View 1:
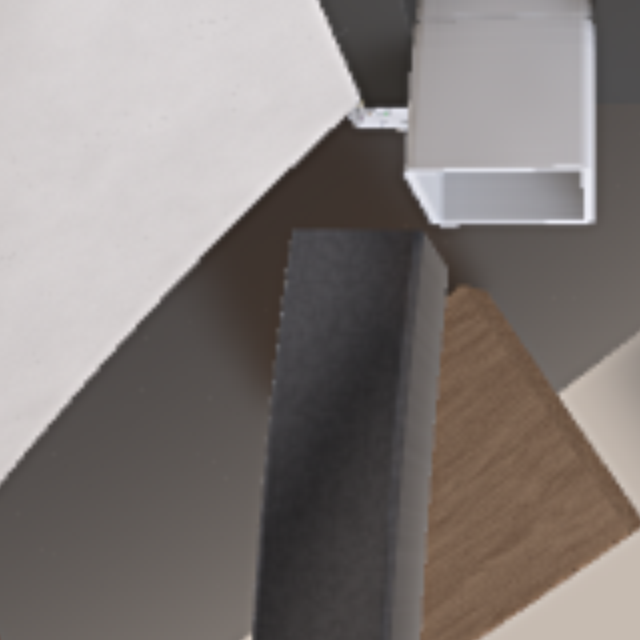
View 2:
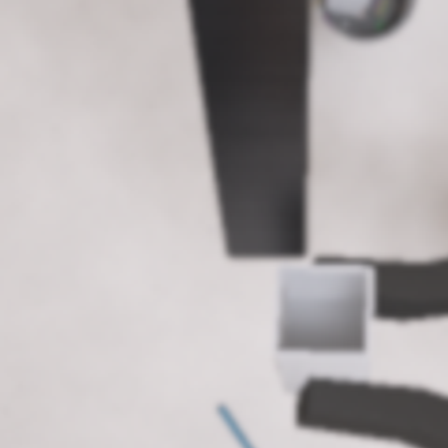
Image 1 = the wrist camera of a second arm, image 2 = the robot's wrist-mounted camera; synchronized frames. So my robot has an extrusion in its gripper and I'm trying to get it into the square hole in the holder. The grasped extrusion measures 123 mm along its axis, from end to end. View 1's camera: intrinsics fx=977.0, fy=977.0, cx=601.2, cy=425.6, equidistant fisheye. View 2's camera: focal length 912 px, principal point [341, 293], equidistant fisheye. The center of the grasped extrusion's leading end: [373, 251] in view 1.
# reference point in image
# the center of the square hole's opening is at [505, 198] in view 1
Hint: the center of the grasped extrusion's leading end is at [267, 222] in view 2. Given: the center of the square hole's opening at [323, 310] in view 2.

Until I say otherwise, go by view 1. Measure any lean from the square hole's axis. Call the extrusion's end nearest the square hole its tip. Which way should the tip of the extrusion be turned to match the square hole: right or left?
Left
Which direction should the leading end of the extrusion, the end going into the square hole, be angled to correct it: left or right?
left
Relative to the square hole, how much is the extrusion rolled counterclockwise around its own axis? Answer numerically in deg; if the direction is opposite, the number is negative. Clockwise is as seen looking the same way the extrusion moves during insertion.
+3
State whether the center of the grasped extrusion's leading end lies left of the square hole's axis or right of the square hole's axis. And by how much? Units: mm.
left, 18.5 mm
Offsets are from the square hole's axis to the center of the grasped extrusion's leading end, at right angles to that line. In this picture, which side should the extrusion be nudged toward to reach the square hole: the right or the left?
It should be nudged toward the right.
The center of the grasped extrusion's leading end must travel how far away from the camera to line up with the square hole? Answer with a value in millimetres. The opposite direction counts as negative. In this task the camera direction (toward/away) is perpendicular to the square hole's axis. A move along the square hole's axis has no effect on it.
-18.1
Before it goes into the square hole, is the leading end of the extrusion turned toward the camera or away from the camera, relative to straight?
away
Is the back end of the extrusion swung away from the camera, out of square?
No
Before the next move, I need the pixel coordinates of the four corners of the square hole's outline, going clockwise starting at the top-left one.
[414, 173], [582, 170], [584, 220], [440, 222]
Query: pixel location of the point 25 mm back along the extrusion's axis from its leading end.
[355, 415]
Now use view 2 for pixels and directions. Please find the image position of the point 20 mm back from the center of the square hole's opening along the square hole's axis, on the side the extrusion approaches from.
[319, 279]
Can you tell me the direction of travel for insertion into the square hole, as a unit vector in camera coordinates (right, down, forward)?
[0.02, 0.36, 0.93]
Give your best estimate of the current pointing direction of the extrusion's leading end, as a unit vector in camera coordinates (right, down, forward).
[-0.04, 0.41, 0.91]
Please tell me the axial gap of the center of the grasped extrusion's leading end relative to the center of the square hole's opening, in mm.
3.0 mm
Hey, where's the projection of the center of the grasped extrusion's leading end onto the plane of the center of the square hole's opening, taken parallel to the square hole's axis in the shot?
[268, 228]
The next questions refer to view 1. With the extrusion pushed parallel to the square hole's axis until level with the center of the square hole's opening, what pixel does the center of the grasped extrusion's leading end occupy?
[374, 232]
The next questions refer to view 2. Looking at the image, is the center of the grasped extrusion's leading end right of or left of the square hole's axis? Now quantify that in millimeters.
left, 9.7 mm
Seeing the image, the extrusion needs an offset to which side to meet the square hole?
The right
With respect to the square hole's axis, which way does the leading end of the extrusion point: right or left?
left
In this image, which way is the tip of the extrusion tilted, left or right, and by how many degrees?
Left, 4 degrees
